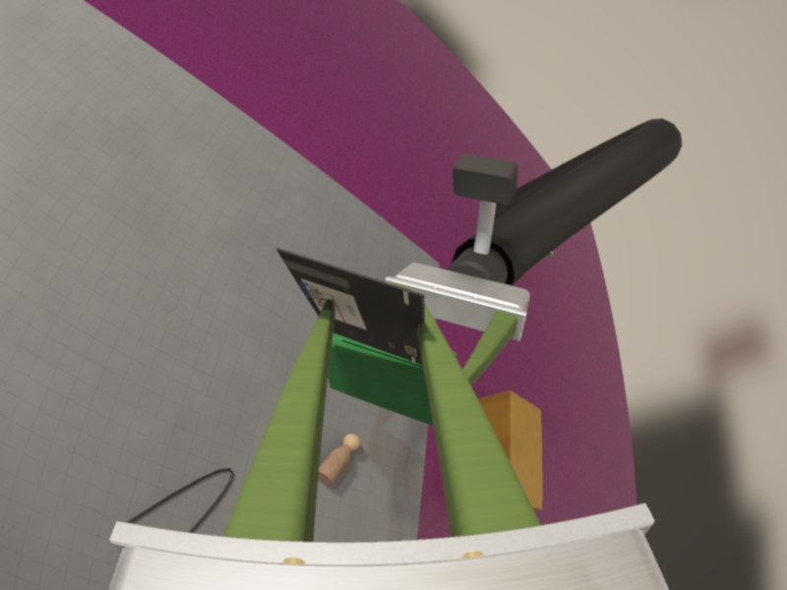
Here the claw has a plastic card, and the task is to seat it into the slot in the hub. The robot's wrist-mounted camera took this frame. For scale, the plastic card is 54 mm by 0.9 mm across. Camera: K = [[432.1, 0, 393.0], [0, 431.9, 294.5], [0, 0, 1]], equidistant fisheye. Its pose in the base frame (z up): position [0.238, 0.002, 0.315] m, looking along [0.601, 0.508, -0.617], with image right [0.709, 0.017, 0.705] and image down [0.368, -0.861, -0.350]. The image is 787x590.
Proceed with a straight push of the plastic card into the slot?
No. Swing the plastic card's rear end 5° to the right and 30° away from the viewer, pivoting on its tip. Twist it 3° clockwise, as seen from its rear end. Shift the plastic card 5.6 mm to the right and 1.3 mm away from the viewer. Then guide it straight in.

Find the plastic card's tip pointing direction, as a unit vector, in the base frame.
[0.75, 0.11, -0.65]

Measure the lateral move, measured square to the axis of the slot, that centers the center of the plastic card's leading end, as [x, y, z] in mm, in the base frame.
[4.3, 1.6, 3.5]

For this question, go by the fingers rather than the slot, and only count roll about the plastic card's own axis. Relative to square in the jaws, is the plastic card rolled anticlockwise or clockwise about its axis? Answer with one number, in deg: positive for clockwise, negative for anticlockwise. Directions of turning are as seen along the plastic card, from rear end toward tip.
+24

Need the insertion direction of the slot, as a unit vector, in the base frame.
[0.66, -0.40, -0.63]
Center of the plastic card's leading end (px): (375, 347)
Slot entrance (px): (386, 355)
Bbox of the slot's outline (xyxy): [342, 340, 434, 371]
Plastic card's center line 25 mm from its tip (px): (369, 331)
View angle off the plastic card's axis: 18°
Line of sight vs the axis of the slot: 46°
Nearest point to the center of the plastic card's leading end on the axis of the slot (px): (386, 345)
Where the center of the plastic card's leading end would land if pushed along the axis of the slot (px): (376, 357)
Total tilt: 30°
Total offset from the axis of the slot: 5.7 mm
